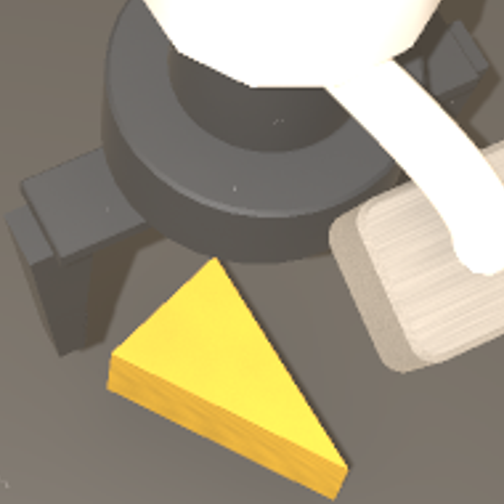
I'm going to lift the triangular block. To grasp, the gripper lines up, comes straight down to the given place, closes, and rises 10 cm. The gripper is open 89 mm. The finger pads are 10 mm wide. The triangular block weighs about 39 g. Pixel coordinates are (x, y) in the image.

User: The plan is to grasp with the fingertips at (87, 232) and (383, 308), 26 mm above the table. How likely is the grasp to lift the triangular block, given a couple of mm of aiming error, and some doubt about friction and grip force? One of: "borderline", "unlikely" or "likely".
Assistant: borderline
